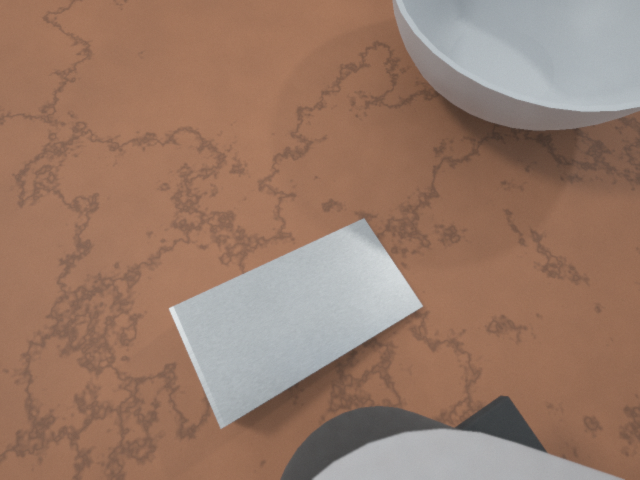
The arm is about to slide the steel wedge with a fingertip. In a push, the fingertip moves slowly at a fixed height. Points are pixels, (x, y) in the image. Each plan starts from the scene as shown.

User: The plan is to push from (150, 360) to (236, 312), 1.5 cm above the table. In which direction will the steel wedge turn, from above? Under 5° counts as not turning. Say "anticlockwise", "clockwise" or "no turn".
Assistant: clockwise

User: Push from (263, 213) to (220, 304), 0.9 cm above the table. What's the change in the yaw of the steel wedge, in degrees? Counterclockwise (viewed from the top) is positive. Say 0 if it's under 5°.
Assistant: 11

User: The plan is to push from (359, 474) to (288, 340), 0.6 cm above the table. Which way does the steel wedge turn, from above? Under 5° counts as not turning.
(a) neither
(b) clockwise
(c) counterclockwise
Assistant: a

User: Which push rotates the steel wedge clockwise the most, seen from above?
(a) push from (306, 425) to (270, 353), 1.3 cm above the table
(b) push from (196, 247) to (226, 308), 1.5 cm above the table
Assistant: (a)

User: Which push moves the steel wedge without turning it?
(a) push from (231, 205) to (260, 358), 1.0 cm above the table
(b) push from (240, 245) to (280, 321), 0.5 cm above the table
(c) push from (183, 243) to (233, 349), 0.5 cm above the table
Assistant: (b)
